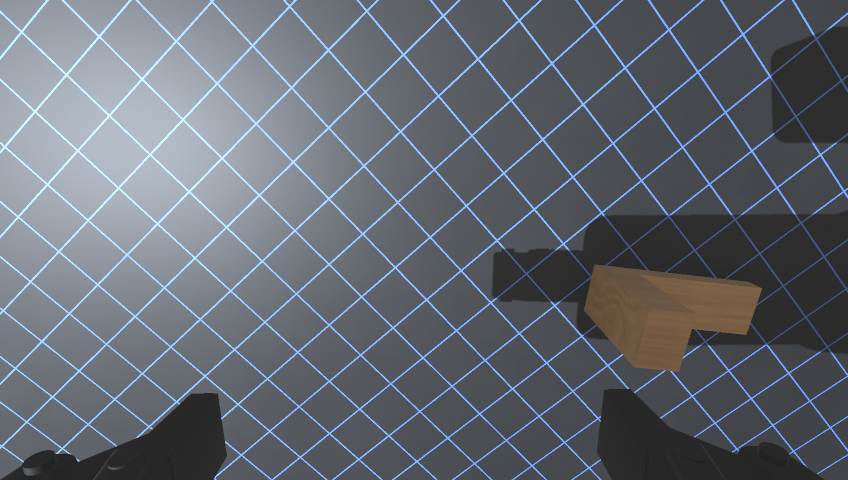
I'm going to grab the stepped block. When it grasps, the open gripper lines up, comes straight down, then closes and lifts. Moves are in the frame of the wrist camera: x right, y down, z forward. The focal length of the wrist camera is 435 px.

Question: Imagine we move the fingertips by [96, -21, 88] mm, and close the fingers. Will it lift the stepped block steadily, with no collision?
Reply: Yes

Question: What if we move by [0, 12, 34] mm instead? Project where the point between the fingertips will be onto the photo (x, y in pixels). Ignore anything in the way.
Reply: [415, 415]

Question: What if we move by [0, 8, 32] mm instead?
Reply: [414, 405]
